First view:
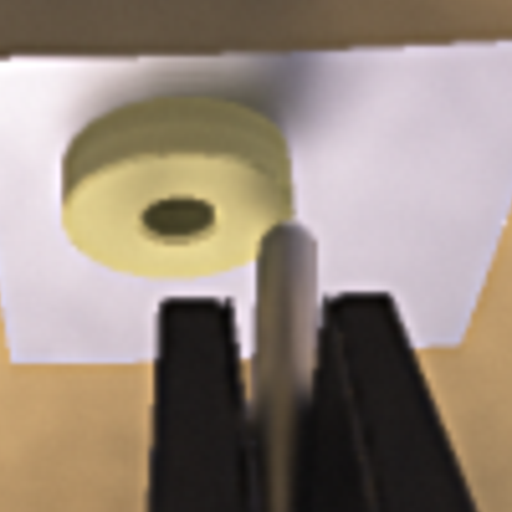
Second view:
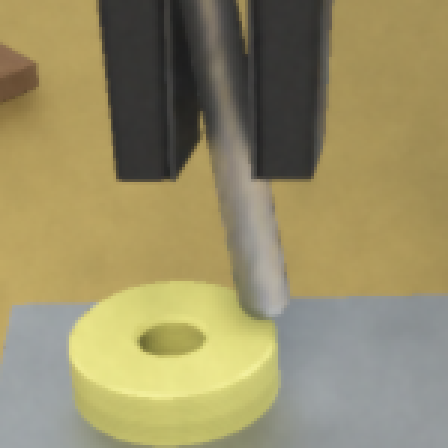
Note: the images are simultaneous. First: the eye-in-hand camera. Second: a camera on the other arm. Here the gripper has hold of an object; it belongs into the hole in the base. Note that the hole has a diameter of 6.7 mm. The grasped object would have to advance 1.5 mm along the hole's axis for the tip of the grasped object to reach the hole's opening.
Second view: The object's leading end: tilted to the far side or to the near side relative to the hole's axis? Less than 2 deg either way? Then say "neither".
near side
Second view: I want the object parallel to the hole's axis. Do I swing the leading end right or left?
left
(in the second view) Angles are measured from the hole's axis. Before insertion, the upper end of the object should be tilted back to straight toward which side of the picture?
Right
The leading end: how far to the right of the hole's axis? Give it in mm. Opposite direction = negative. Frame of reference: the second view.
+9.6
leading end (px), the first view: [288, 227]
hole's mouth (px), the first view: [178, 222]
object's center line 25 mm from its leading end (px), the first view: [279, 477]
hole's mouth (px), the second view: [172, 335]
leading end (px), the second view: [267, 315]
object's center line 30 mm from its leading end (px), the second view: [215, 38]
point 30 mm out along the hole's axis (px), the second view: [149, 67]
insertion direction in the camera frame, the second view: [0.02, 0.79, 0.61]
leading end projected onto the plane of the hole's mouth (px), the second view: [267, 328]
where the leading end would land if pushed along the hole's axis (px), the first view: [286, 213]
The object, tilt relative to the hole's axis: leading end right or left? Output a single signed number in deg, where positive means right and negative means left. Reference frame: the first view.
+6
